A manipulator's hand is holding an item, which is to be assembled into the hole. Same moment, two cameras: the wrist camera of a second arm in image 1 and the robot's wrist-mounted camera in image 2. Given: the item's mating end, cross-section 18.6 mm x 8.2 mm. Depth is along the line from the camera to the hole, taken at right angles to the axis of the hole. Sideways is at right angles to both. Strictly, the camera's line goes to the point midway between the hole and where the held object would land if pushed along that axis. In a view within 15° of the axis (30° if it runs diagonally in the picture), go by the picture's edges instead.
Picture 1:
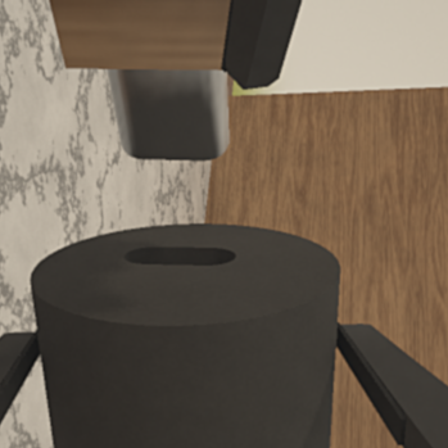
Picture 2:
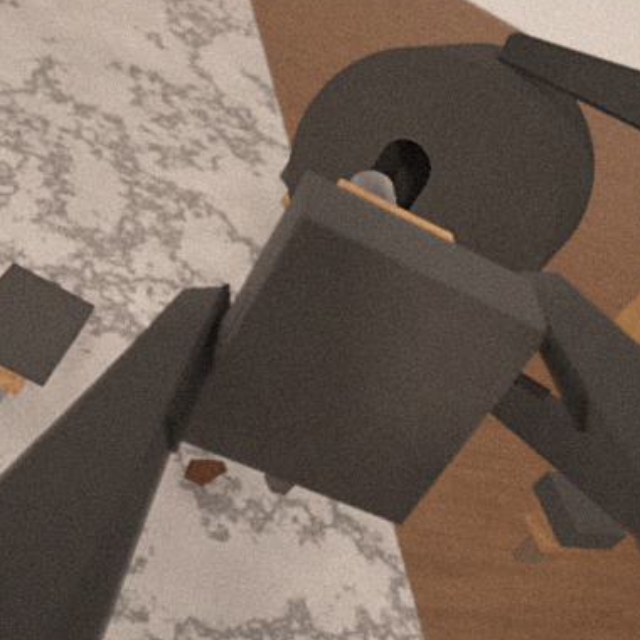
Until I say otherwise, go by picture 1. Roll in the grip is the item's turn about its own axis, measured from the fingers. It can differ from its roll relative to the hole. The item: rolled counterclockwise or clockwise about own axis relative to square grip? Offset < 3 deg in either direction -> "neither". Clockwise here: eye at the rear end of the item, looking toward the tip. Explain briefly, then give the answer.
Across its tip, its midline runs from (125, 144) to (225, 147)
Square in the fingers, that would run from (127, 161) to (220, 130)
So it's rolled about 31° clockwise
Answer: Clockwise

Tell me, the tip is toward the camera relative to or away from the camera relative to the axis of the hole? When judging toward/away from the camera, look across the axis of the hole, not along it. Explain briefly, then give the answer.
Picture 1: tip at (175, 145), hole at (179, 255)
Picture 2: tip at (355, 215), hole at (390, 189)
Let g be the gap along the axis, d the offset away from picture 1's camera, and s the offset to the right in picture 1
s ≈ 0.0 mm
In picture 1 it looks 18.8 mm out along the axis: 0.95 g + 0.31 d = 18.8
In picture 2 it looks 1.7 mm across the axis (down is positive): -0.75 d - 0.67 s = 1.7
Solving: g = 20.5 mm, d = -2.3 mm
Answer: Toward

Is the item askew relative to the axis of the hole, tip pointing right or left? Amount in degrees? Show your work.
Tip at (175, 145)
20 mm back along its center line: (163, 34)
If it were straight, that would be at (169, 18)
The difference has a component of 7.2 px left
At about 6.51 px/mm, that's 7.2 / 6.51 = 1.1 mm
Its rear end leans asin(1.1 / 20) = 3° that way, so its tip points right
Answer: Right, 3 deg

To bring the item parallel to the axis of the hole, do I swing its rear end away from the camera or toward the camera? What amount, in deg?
Away, 28 deg

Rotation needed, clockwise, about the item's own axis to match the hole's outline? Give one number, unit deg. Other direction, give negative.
1

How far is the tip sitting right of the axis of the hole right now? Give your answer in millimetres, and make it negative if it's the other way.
0.0
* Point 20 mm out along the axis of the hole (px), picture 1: (175, 147)
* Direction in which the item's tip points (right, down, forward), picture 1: [0.05, 0.62, 0.78]
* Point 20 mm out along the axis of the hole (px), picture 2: (344, 209)
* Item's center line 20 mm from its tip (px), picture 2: (355, 274)
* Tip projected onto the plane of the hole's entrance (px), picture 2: (400, 194)
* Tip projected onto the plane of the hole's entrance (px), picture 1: (180, 259)
